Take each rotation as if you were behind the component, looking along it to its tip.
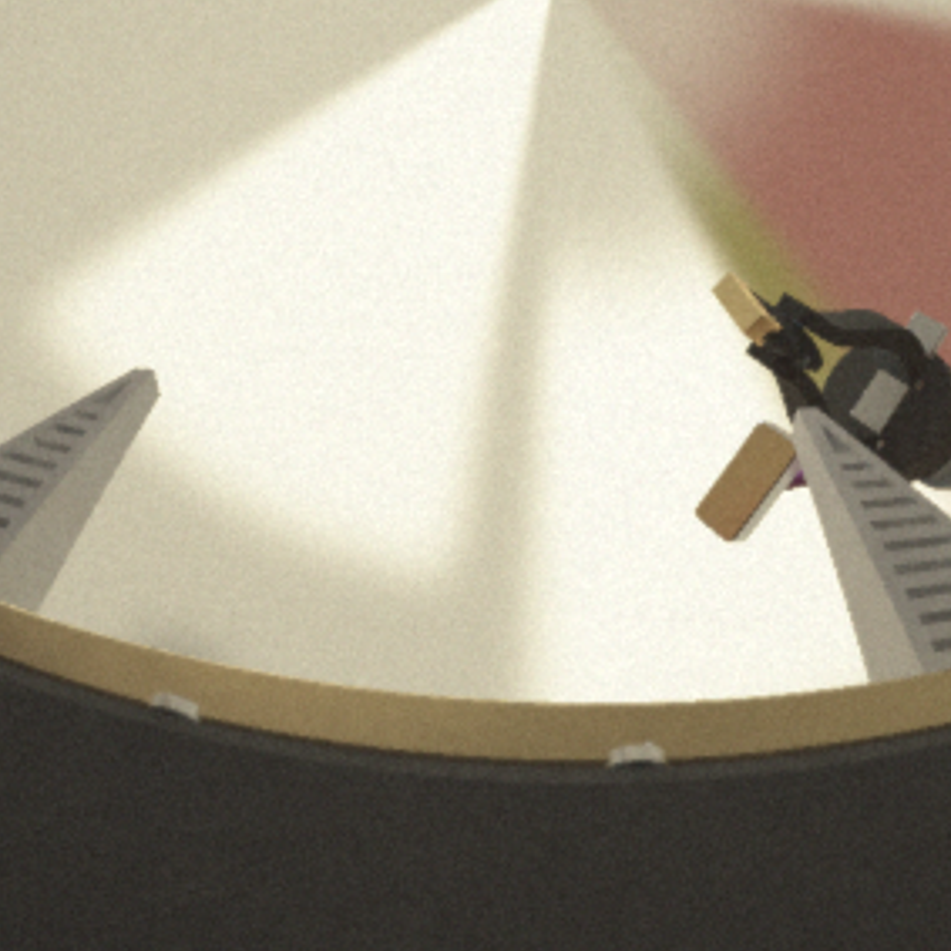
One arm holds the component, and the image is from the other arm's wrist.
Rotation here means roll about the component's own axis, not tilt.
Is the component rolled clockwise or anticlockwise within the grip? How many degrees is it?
anticlockwise, 15.9°
